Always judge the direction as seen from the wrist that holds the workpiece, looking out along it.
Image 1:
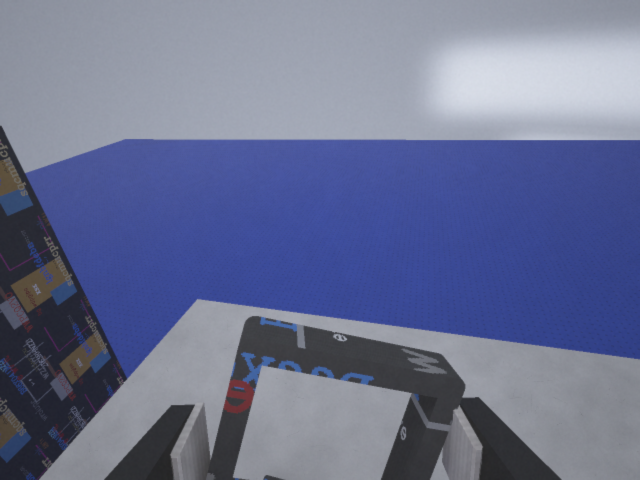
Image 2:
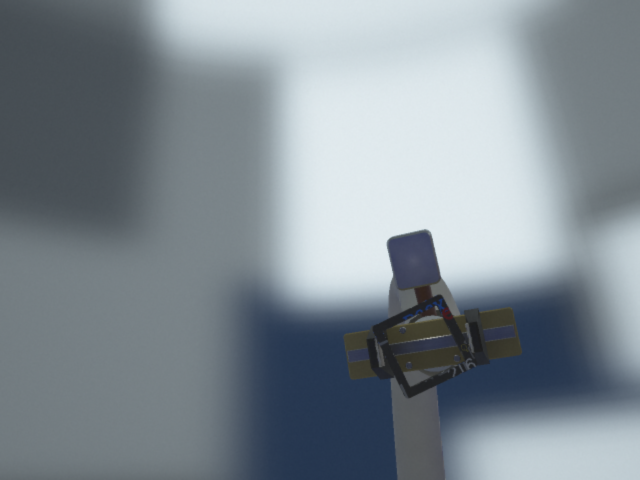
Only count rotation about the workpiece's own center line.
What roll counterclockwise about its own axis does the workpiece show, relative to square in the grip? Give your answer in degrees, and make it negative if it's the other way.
-17
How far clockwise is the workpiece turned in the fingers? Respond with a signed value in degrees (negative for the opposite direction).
17
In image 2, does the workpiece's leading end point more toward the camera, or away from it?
Toward
